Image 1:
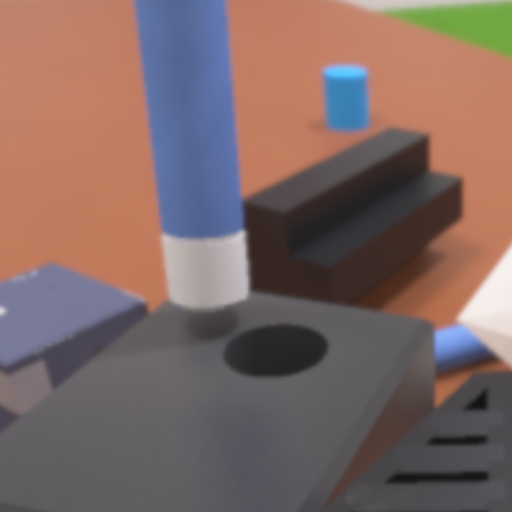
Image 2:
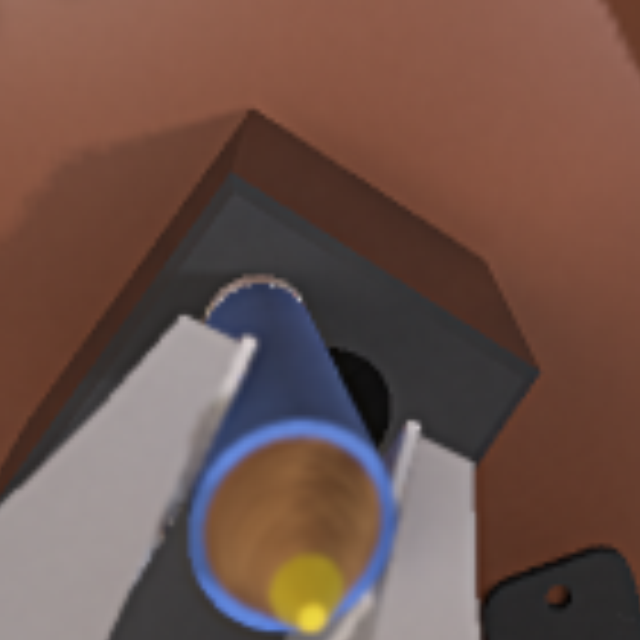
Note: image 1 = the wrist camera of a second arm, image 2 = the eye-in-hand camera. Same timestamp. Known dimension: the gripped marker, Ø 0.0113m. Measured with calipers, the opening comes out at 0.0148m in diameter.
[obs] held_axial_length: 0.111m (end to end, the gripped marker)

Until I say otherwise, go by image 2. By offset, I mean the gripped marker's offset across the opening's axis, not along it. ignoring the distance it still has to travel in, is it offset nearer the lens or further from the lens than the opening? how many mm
nearer the lens, 11 mm

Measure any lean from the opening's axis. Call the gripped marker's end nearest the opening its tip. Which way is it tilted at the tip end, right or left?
left

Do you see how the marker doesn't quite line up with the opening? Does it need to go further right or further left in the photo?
It needs to go further right.

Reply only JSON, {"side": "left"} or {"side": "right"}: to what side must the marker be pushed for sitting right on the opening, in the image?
{"side": "right"}

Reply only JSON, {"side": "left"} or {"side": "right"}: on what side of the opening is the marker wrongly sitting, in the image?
{"side": "left"}

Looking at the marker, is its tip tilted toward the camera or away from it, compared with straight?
away
